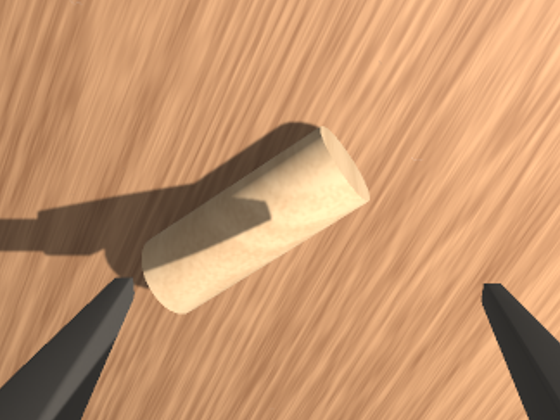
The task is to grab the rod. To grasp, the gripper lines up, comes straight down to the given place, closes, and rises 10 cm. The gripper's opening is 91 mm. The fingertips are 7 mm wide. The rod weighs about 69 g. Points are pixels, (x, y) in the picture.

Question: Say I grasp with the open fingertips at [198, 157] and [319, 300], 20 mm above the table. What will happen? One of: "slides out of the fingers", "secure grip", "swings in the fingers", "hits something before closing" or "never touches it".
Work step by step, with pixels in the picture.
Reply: Way in: clear.
The fingers overlap it by 18 mm from their tips.
Width at the pads: 37 mm
Once gripped, the pads press on it head-on.
Weight: about 69 g
Center of mass: [254, 220], 1 mm horizontally from the middle of where it's gripped
The pads can hold that.
Answer: secure grip
